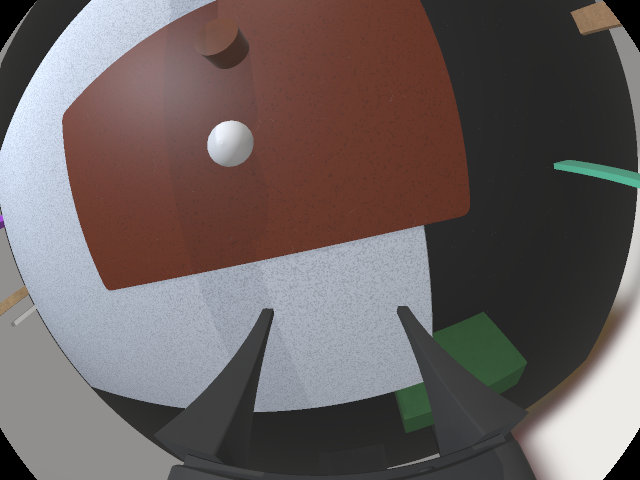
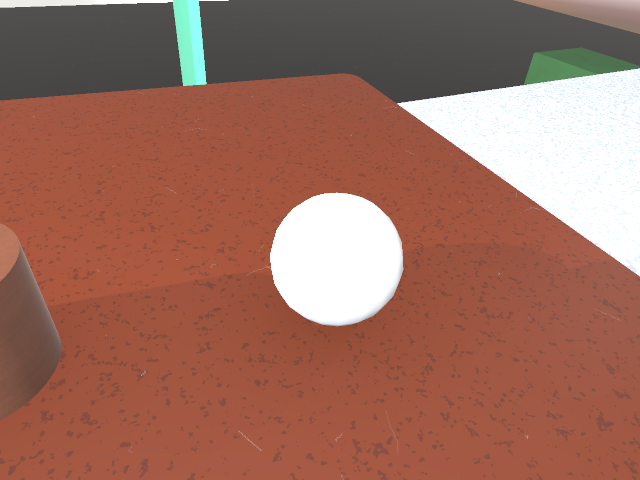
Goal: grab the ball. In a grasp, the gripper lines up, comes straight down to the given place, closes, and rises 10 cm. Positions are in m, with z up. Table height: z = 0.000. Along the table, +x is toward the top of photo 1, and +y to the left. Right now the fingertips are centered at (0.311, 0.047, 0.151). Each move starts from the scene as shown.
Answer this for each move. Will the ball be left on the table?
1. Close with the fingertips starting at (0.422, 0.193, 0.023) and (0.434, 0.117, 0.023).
No
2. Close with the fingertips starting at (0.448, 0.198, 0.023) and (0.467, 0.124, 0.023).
Yes
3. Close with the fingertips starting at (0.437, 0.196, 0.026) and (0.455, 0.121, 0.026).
Yes
